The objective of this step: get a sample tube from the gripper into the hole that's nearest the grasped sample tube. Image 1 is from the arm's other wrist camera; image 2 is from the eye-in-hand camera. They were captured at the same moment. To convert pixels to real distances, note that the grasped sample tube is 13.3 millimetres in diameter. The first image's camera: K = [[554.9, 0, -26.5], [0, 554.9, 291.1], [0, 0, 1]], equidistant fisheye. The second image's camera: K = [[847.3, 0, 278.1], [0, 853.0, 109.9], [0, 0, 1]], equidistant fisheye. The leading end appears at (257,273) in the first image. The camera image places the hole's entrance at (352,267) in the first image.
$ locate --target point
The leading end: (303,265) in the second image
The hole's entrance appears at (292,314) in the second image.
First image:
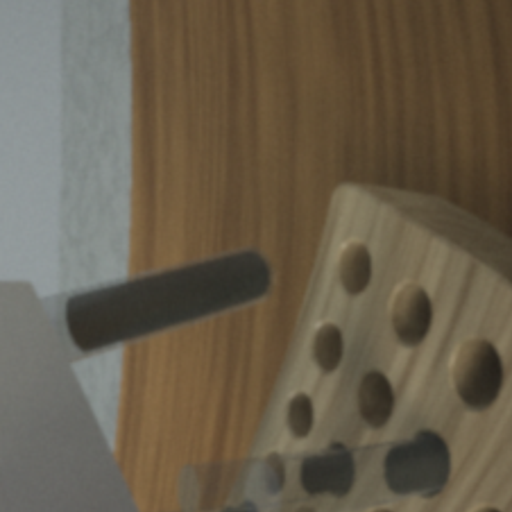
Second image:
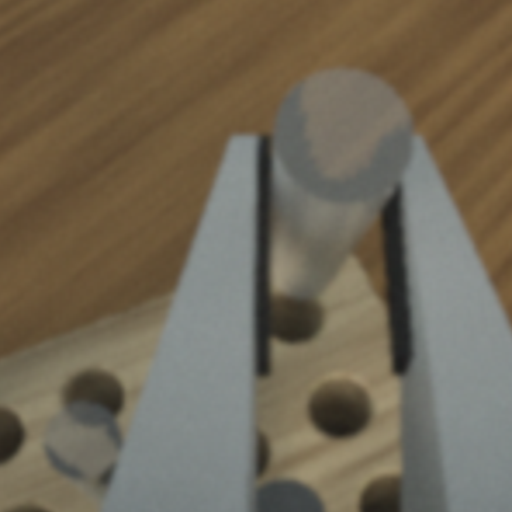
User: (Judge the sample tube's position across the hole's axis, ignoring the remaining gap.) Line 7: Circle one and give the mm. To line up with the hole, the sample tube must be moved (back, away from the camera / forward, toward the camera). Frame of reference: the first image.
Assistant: Back, away from the camera, 5 mm

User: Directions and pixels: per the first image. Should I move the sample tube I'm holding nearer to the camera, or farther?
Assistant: I should move it farther.

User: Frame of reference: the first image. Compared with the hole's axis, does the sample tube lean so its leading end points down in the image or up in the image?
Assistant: Up

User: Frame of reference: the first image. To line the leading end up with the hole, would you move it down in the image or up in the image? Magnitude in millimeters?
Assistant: Up, 2 mm

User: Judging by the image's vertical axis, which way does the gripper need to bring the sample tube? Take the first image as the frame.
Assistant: Up

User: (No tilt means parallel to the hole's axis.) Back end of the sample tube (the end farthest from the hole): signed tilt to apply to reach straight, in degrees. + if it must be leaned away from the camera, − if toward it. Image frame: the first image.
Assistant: 13°

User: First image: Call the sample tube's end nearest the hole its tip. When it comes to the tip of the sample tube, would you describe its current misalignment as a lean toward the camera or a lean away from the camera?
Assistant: Away

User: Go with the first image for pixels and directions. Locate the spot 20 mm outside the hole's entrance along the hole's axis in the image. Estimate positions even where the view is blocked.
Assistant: (296,265)

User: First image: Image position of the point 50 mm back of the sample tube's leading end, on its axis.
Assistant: (72,325)

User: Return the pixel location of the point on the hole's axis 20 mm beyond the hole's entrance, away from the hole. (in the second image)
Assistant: (292,277)

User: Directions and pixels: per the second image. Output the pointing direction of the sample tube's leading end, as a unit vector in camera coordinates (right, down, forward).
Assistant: [-0.02, 0.32, 0.95]

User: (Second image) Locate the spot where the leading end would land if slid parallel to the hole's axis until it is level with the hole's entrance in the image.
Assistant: (301,332)

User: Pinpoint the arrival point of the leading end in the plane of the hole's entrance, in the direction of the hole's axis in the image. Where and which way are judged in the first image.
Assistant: (363,276)

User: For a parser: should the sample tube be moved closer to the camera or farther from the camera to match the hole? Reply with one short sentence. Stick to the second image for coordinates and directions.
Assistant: It should be moved farther from the camera.

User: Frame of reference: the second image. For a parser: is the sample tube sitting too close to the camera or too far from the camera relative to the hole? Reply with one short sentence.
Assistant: It is too close to the camera.
